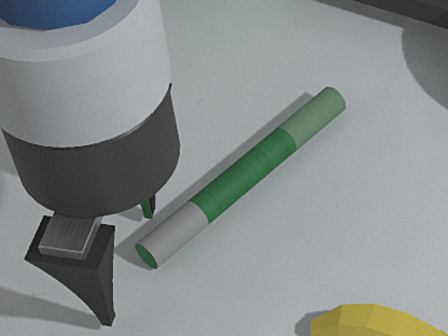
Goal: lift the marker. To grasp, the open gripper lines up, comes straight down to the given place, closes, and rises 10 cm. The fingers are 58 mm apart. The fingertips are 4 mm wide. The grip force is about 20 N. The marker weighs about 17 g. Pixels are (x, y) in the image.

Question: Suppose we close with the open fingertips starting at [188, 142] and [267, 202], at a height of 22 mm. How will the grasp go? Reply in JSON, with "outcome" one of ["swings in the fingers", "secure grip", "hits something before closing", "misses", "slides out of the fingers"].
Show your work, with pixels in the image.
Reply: Way in: clear.
Between the pads: nothing. They close 6 mm short of it.
Answer: {"outcome": "misses"}
